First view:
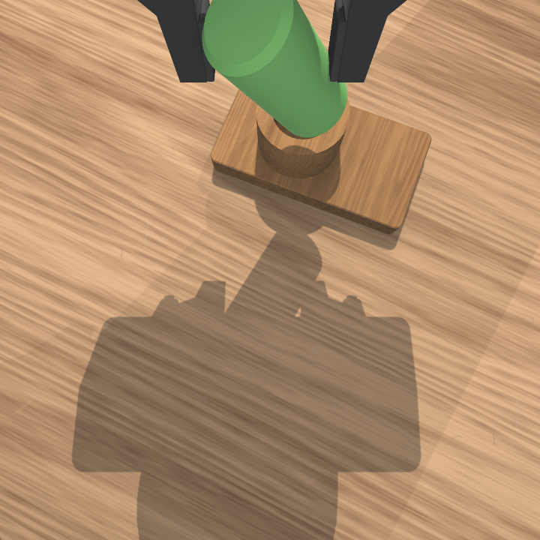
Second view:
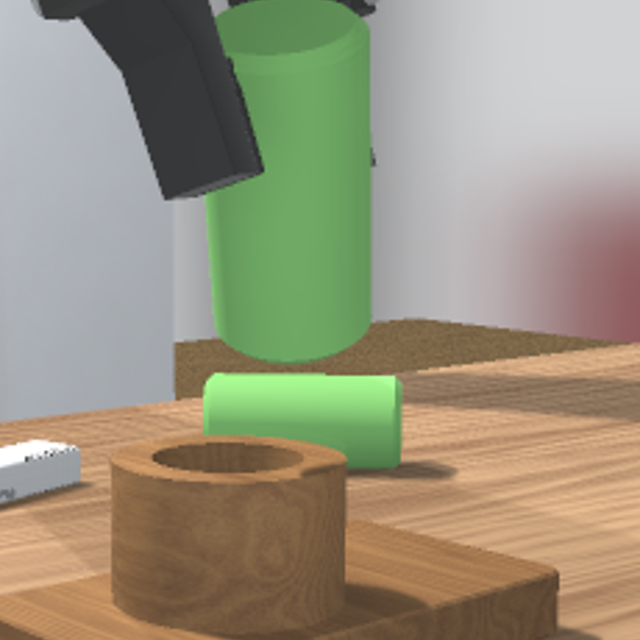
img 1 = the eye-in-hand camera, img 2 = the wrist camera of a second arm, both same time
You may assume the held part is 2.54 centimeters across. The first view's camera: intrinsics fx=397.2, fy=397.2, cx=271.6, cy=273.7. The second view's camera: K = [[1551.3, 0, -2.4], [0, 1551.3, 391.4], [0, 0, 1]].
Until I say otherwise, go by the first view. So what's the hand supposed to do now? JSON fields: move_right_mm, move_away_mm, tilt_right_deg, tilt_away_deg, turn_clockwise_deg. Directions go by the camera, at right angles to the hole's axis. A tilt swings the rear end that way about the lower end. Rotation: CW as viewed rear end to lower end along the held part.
{"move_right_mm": -3.8, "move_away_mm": 10.3, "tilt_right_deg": 23, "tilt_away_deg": 13, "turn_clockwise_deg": 0}
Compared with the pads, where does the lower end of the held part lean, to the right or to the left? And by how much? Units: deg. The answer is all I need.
right, 25°
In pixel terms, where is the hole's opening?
(302, 110)
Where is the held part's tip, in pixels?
(314, 103)
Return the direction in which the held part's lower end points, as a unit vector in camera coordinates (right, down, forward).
[0.43, 0.00, 0.90]
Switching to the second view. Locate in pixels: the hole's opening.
(227, 457)
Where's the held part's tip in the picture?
(292, 327)
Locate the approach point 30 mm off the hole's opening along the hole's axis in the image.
(227, 280)
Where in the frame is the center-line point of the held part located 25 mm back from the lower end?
(287, 192)
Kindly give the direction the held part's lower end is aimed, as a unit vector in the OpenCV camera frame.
[0.14, 0.81, 0.57]
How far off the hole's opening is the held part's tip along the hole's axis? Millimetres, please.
22.4 mm
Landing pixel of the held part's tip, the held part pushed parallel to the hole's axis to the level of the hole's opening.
(291, 460)
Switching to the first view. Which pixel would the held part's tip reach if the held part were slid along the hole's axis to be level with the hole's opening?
(308, 134)
